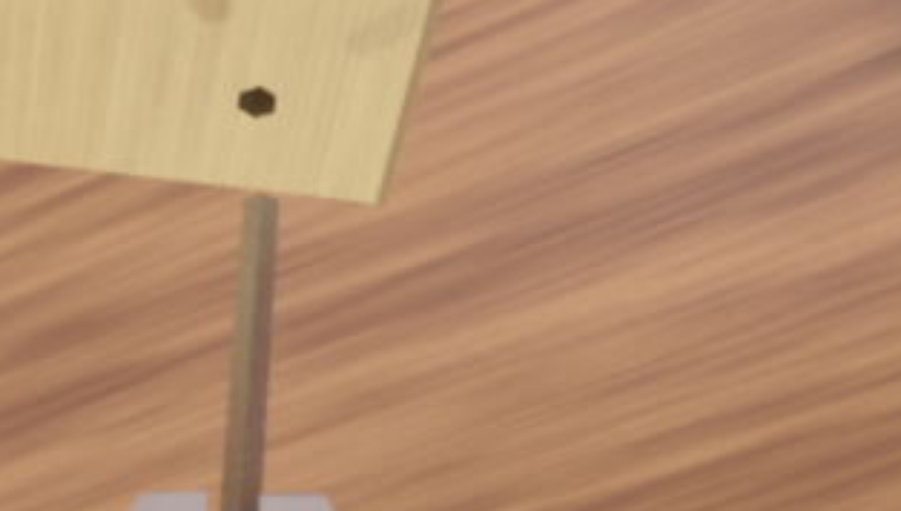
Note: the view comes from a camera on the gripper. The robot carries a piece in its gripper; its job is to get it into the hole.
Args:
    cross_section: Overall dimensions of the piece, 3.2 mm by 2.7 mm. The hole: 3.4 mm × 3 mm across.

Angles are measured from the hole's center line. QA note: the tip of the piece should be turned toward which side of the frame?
Left
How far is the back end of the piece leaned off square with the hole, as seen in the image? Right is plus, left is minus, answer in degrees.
-3°
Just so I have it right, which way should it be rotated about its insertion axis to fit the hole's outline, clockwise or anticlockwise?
Clockwise
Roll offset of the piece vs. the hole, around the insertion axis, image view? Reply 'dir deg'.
ccw 8
